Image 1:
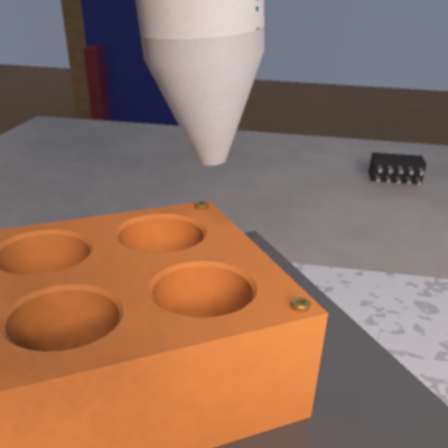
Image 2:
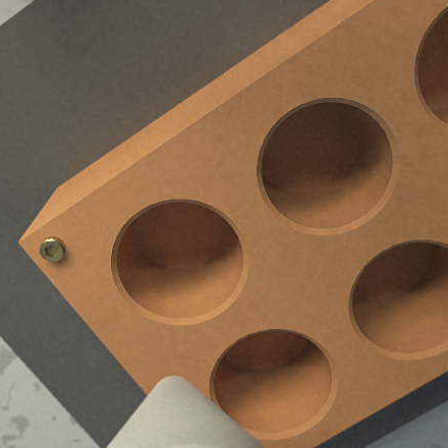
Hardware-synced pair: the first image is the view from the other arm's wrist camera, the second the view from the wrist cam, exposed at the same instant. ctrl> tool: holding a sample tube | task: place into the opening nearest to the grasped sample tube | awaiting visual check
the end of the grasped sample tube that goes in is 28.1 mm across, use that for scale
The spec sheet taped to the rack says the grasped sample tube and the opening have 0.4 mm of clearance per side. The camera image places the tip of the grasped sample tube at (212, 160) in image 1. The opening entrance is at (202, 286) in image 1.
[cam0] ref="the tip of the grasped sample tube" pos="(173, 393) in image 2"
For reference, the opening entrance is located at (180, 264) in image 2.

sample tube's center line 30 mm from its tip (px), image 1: (202, 29)
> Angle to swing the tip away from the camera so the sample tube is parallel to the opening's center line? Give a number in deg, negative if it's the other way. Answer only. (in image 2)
-2
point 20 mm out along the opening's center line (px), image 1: (202, 221)
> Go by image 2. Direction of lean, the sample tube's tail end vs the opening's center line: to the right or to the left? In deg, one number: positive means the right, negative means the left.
4
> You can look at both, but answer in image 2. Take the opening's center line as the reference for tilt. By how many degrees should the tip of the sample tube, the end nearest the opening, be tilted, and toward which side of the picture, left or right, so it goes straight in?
4° to the right
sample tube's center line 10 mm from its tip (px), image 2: (176, 432)
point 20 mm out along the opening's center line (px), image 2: (178, 309)
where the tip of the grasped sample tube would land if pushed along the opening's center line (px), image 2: (177, 299)
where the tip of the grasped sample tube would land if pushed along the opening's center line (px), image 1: (211, 272)
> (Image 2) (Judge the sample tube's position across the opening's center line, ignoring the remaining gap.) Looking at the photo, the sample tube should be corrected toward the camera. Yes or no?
Yes
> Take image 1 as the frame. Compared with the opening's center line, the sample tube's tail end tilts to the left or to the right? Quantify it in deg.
left, 5°
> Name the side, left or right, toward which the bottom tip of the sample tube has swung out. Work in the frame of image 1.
right
